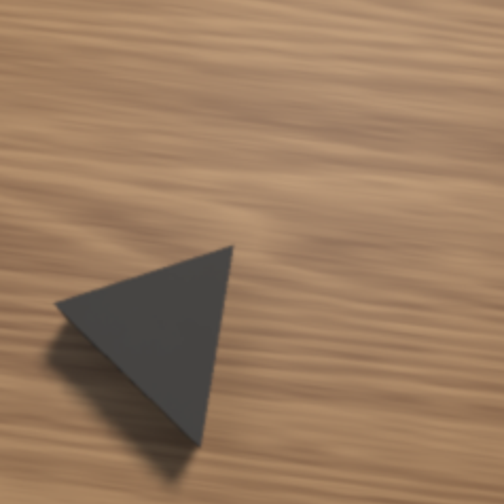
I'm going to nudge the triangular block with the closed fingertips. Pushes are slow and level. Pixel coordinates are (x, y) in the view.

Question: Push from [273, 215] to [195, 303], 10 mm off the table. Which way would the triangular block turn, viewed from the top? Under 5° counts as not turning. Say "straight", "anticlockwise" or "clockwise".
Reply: straight
